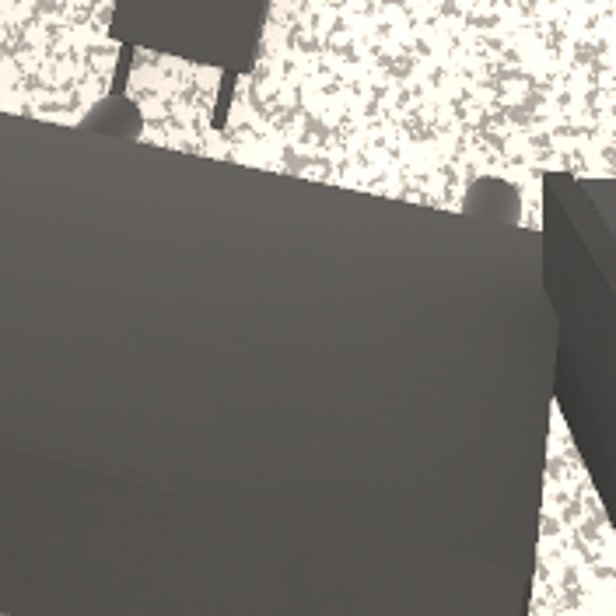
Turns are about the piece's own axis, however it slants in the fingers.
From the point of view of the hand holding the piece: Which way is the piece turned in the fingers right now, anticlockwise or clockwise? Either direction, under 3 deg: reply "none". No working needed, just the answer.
Clockwise

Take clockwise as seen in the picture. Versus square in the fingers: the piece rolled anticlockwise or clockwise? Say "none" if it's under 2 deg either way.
Clockwise

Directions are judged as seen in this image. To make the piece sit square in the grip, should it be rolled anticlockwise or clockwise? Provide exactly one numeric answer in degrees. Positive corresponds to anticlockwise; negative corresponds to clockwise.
+9
